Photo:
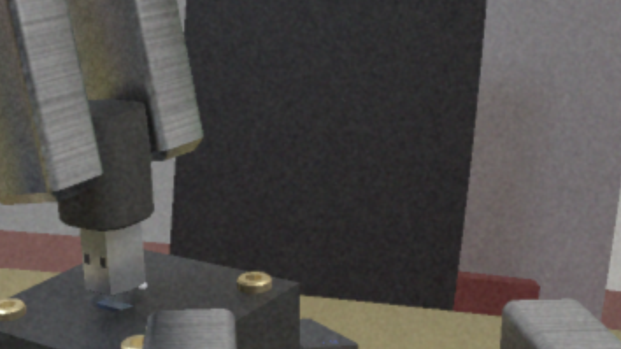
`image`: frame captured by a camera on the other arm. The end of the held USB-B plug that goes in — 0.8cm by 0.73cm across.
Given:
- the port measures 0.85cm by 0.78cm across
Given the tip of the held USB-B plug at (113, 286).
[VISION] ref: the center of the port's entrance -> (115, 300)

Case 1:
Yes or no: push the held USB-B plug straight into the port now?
Yes. It's lined up and straight, so slide it straight in.

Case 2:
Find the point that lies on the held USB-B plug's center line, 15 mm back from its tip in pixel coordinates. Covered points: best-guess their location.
(105, 199)

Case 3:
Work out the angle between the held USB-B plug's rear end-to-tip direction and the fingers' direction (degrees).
10°

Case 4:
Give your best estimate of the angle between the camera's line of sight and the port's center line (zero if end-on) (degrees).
68°

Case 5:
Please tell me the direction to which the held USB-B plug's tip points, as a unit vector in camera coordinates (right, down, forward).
[0.05, 0.89, 0.45]

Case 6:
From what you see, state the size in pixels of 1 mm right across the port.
6.0

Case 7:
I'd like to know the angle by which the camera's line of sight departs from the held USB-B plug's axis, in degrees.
69°

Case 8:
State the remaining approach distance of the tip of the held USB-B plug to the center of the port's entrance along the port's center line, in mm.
2.4 mm

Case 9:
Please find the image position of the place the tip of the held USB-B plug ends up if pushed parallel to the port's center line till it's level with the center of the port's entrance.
(114, 299)

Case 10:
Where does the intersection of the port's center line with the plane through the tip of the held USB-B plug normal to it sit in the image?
(113, 286)
